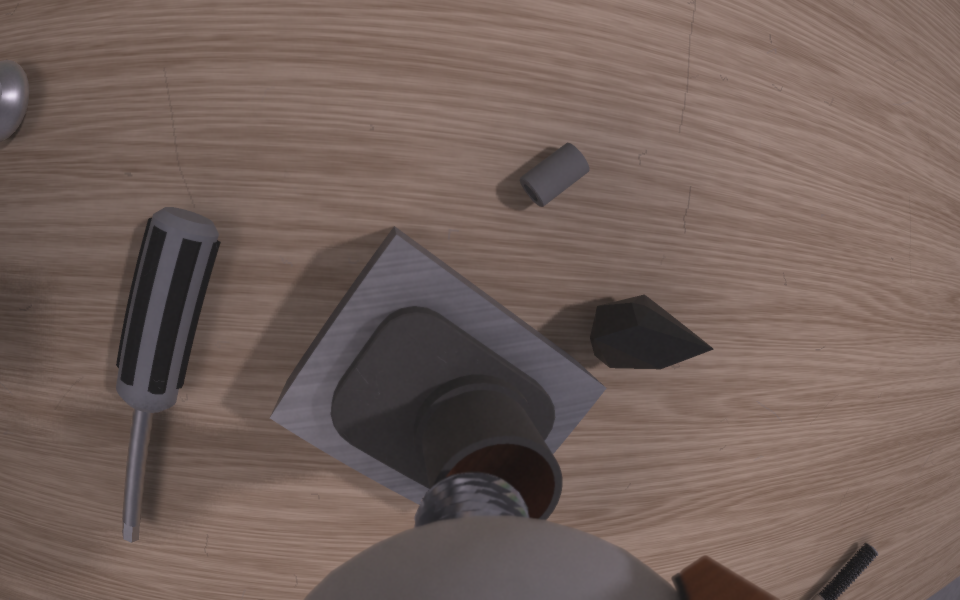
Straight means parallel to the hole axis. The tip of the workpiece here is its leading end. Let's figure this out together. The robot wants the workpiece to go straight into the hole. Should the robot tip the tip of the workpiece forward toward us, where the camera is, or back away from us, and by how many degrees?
Forward toward us, 10 degrees.
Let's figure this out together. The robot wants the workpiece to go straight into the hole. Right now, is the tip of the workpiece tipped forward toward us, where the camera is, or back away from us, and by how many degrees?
Back away from us, 10 degrees.
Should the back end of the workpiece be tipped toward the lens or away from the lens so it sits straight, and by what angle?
Away from the lens, 10°
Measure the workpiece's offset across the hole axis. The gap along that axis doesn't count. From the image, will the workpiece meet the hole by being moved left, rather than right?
No
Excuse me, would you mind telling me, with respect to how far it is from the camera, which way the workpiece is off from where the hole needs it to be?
Too far from the camera
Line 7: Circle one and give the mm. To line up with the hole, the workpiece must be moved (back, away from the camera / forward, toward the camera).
Forward, toward the camera, 1.6 mm
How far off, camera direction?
1.6 mm too far from the camera.
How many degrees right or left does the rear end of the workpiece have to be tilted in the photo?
5° right.
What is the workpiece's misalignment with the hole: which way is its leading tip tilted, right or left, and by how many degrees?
Right, 5 degrees
